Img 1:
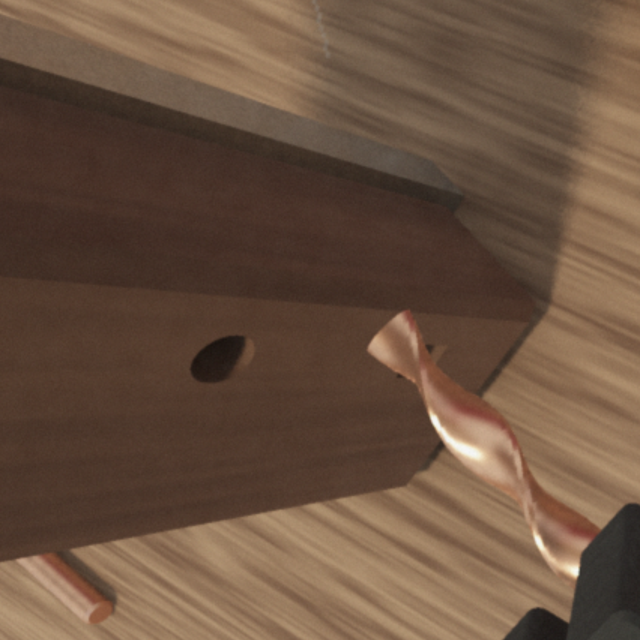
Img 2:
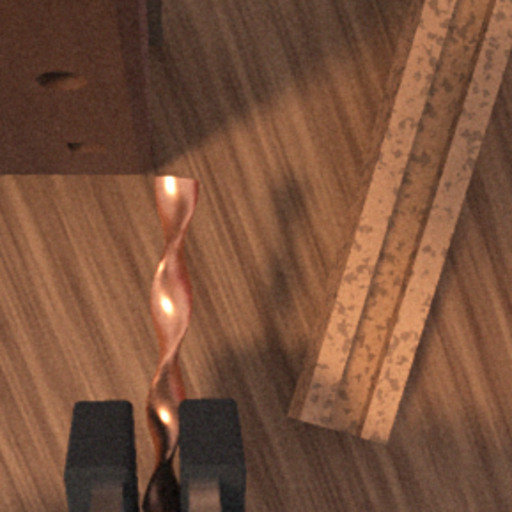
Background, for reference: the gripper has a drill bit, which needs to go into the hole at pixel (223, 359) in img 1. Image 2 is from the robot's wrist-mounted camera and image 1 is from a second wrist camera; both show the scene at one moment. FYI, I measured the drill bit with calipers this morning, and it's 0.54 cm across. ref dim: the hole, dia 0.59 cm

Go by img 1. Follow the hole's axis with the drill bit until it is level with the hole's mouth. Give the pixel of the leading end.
(319, 253)

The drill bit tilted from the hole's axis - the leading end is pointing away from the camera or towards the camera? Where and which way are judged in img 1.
towards

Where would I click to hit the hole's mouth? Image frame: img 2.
(62, 81)

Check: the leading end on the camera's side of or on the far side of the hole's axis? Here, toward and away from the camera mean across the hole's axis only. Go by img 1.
camera's side

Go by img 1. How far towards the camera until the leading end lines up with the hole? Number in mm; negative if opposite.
-5

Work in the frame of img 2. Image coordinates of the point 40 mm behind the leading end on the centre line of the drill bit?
(162, 501)

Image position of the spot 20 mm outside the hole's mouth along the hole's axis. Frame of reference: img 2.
(70, 262)

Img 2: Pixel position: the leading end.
(177, 179)

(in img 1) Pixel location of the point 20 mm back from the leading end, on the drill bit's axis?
(538, 504)

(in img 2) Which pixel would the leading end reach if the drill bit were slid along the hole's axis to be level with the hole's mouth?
(175, 91)

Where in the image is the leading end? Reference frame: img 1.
(388, 331)

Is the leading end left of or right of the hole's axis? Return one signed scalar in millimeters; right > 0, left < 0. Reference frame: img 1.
12

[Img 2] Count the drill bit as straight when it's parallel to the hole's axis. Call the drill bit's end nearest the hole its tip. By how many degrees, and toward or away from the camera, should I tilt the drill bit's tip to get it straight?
5 degrees, away from the camera.

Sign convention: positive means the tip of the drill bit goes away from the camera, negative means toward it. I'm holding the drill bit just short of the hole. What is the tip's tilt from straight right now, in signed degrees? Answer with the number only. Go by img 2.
-5
